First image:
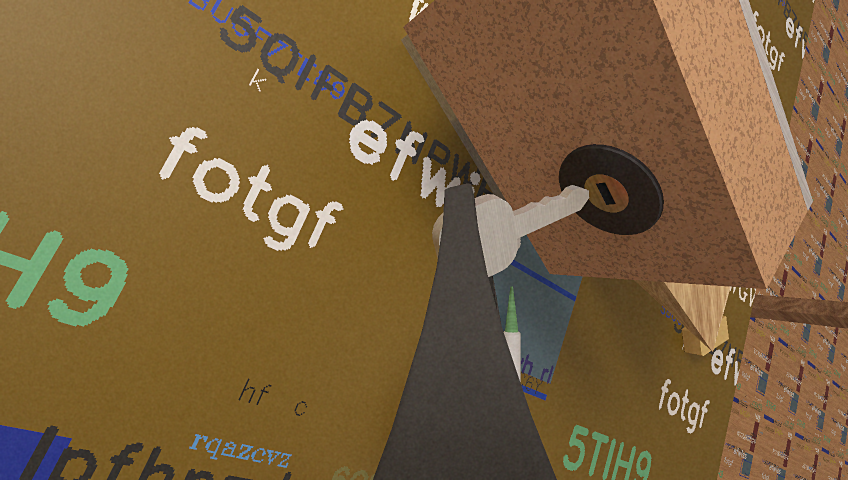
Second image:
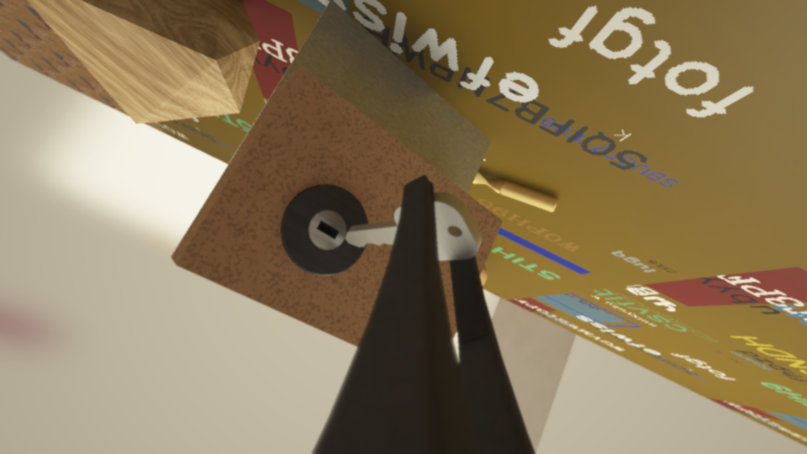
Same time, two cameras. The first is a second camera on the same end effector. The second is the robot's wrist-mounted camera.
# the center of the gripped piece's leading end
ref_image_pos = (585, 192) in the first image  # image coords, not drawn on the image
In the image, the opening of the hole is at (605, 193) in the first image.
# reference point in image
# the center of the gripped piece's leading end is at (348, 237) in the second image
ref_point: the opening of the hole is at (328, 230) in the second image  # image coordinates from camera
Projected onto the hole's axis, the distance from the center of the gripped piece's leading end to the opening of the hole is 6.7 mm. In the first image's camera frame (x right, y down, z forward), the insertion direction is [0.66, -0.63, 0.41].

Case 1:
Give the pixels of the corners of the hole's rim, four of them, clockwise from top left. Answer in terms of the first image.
(595, 183), (605, 182), (616, 204), (606, 204)
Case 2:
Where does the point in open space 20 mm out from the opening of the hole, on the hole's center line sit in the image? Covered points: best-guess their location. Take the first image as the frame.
(567, 238)
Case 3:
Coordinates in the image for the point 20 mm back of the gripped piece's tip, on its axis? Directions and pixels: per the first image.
(523, 220)
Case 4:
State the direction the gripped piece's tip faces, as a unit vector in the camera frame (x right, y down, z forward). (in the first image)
[0.89, -0.38, 0.26]
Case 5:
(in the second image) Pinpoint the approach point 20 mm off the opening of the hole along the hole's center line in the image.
(353, 230)
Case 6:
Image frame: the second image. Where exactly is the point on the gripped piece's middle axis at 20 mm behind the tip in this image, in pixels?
(397, 232)
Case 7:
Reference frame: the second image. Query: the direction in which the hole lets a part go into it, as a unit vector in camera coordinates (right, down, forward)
[-0.51, -0.01, 0.86]
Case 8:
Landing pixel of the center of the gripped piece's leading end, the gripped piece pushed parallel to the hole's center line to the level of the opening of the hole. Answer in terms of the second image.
(340, 237)
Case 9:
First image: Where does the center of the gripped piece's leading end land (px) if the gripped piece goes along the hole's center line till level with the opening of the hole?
(597, 178)
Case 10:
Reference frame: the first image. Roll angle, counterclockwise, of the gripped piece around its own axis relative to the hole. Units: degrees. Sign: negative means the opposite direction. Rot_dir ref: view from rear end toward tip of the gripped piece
-17
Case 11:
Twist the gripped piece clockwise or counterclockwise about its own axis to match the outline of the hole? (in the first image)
counterclockwise
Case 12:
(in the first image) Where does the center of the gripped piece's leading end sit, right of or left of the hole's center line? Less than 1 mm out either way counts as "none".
left
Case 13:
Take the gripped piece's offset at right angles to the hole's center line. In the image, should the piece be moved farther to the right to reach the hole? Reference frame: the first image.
Yes
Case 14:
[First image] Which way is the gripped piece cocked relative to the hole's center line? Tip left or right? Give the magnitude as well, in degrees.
21 degrees right
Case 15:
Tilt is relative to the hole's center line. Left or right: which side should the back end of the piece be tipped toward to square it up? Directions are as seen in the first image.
Right
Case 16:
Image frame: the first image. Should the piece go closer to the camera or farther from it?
Farther
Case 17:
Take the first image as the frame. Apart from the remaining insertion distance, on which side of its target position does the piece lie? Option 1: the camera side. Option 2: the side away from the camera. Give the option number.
1
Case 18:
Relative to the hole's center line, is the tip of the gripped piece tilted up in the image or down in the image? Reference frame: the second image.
down
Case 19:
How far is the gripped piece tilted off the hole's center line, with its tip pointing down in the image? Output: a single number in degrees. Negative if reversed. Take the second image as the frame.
6
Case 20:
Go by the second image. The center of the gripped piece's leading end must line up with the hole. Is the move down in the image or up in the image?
up
